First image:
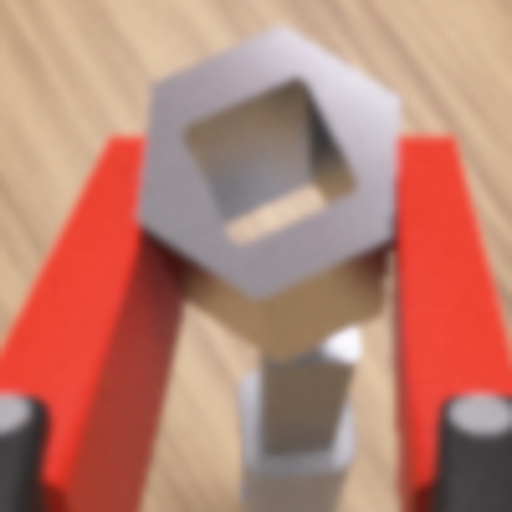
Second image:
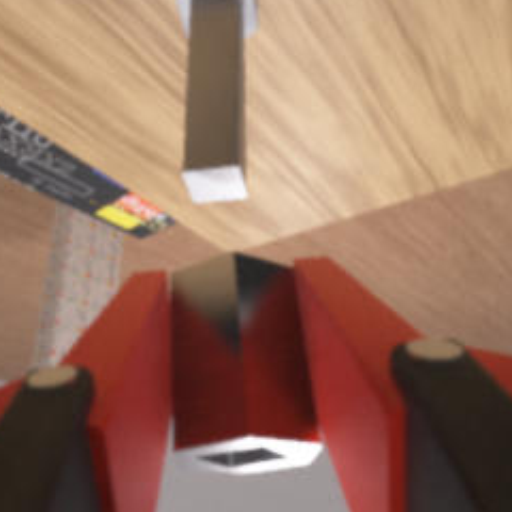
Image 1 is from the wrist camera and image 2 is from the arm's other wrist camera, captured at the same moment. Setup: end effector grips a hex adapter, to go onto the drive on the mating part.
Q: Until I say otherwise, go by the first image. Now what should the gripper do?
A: Tilt the hex adapter's rear end 4° right and 7° away from the camera, pivoting on its leading end. Turn it 19° clockwise, as seen from its rear end. Move the hex adapter 3.4 mm right. Then push it straight on.
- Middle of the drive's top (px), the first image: (309, 320)
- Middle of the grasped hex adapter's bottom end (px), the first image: (289, 252)
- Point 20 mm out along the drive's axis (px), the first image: (315, 268)
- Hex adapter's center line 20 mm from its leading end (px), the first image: (279, 203)
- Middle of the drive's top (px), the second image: (215, 185)
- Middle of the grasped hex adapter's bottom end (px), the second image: (230, 286)
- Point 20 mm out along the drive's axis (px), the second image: (214, 266)
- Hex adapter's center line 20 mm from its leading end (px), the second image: (238, 379)
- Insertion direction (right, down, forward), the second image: [0.03, -0.92, 0.40]
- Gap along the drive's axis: 24.6 mm
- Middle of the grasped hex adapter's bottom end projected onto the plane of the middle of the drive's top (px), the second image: (230, 185)
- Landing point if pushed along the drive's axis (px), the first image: (284, 318)
